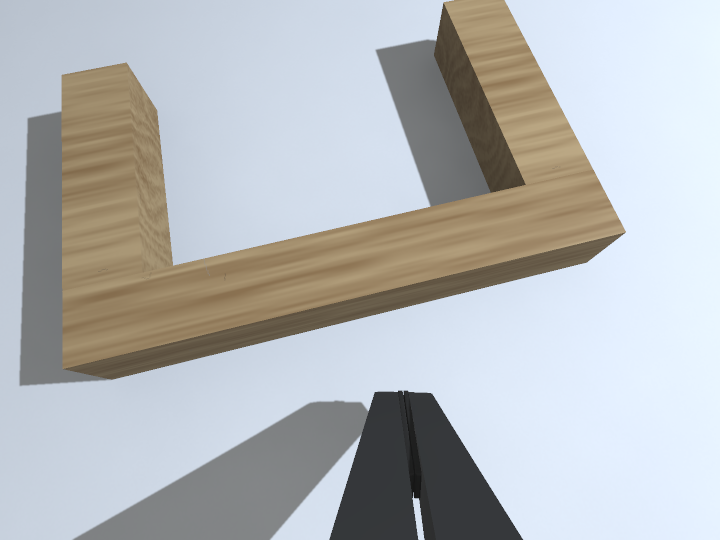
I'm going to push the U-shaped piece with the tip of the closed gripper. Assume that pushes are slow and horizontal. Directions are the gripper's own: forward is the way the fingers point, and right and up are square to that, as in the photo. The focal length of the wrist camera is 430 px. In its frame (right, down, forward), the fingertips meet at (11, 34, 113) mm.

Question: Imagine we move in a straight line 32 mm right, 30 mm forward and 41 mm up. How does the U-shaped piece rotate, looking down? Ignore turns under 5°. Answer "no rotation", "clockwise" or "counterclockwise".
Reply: counterclockwise
